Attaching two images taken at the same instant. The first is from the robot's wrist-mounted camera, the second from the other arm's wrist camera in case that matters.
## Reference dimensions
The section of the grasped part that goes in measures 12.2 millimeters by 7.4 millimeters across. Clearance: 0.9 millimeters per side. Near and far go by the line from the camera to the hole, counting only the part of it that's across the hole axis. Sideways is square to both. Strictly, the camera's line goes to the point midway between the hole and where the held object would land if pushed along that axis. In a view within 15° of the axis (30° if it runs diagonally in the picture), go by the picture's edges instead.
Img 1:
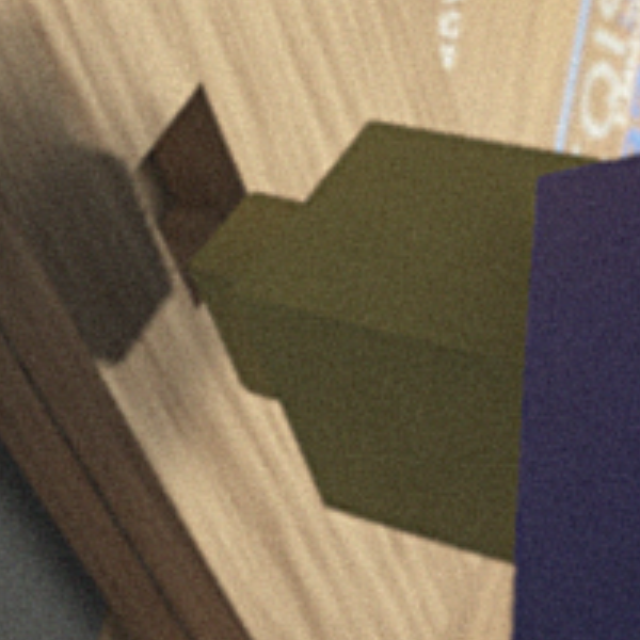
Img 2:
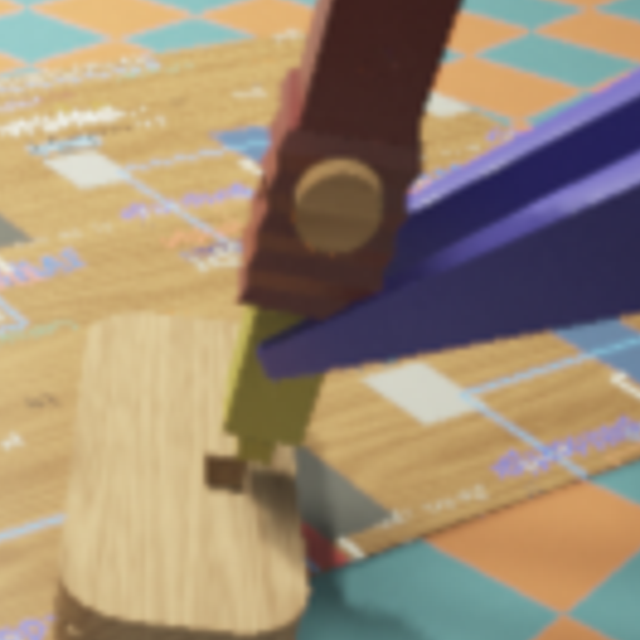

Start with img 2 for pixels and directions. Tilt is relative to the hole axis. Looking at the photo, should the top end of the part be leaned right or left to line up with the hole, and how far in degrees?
Left, 3°
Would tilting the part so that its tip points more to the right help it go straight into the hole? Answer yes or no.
yes
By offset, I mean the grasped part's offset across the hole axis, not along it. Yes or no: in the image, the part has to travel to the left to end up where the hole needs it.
Yes
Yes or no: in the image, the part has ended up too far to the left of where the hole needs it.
No
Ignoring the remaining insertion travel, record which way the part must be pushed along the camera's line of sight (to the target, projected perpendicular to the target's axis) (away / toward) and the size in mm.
Toward, 3.9 mm
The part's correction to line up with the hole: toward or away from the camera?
Toward
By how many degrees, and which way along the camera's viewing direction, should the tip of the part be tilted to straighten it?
2° toward the camera
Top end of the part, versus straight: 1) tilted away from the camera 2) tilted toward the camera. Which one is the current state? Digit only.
2
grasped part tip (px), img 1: (244, 291)
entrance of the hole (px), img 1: (199, 198)
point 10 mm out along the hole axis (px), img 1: (323, 223)
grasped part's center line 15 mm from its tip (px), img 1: (436, 340)
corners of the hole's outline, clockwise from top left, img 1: (201, 80), (260, 220), (197, 312), (130, 173)
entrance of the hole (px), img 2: (226, 473)
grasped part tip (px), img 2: (252, 446)
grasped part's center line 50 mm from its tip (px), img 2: (320, 218)
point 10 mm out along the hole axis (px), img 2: (235, 432)
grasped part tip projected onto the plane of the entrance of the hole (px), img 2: (248, 467)
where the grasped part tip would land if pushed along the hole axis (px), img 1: (181, 276)
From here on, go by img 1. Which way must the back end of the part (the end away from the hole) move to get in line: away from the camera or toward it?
Away from the camera
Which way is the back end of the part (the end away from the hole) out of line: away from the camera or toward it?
Toward it
